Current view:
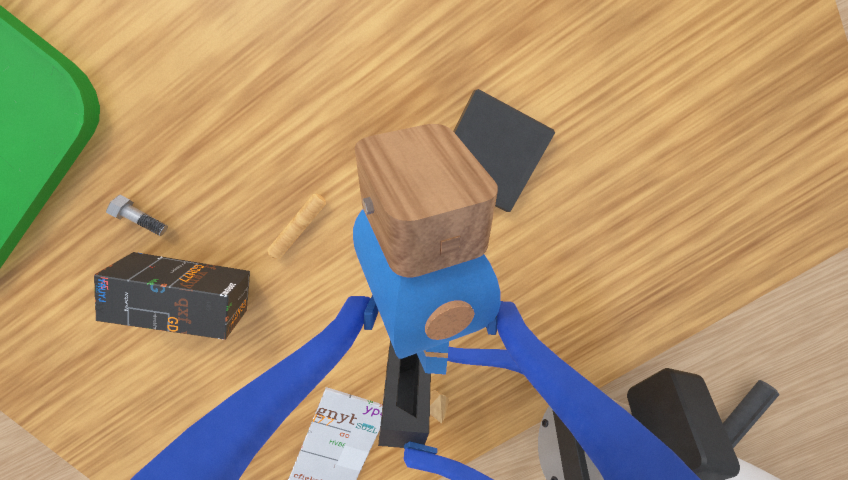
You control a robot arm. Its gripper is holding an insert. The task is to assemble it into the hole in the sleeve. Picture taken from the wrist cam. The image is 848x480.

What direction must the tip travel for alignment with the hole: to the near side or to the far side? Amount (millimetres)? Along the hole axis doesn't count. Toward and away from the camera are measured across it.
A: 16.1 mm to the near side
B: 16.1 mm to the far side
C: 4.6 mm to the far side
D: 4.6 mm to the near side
B

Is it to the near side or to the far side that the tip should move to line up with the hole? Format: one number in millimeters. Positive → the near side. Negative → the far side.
-16.1

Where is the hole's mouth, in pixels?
(408, 380)

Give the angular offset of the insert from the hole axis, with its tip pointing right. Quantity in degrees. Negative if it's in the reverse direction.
7

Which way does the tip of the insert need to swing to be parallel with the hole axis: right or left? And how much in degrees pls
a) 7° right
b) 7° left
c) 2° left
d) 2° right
b

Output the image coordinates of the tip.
(421, 343)

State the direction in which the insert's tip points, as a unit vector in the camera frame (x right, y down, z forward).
[-0.01, 0.69, 0.72]

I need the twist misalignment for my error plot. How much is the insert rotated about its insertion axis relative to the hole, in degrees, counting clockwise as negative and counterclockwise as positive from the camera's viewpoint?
24°

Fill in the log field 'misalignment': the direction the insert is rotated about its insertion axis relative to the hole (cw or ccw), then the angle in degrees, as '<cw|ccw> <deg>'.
ccw 24

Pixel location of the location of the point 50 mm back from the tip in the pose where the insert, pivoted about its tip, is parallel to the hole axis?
(445, 246)

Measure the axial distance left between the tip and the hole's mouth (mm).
63.3 mm

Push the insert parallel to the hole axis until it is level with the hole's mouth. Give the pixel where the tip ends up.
(403, 414)
